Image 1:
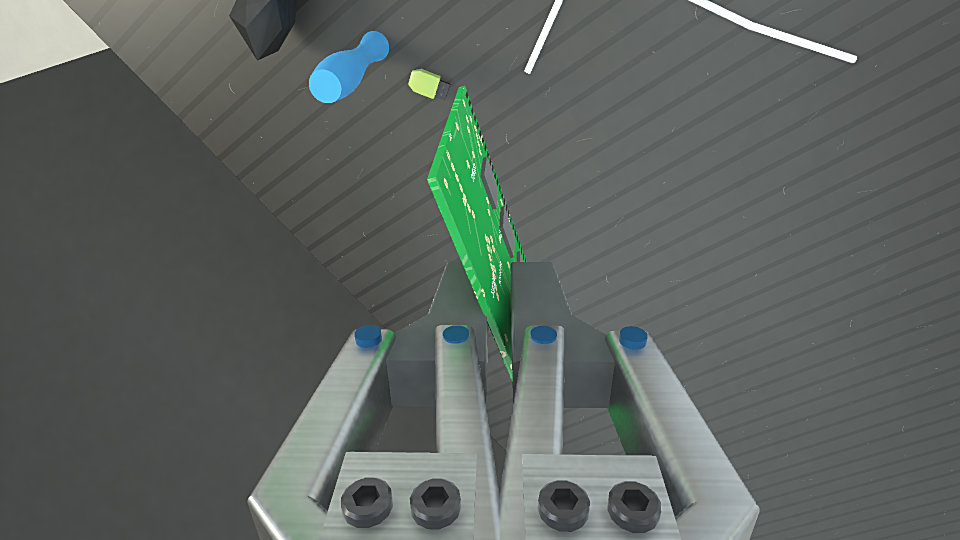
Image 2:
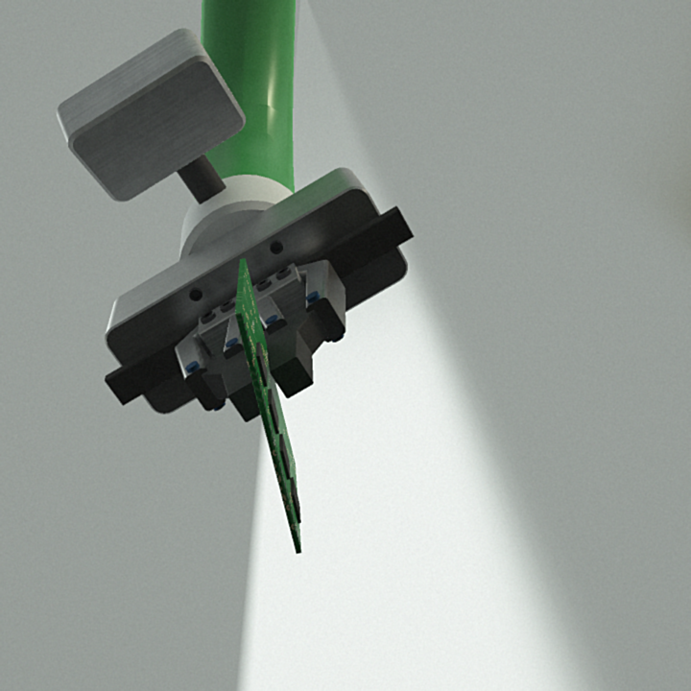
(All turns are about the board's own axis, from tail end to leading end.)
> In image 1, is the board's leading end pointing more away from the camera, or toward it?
away
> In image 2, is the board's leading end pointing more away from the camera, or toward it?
toward
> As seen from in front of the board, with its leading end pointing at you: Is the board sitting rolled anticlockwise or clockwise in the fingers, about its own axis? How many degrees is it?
18° clockwise
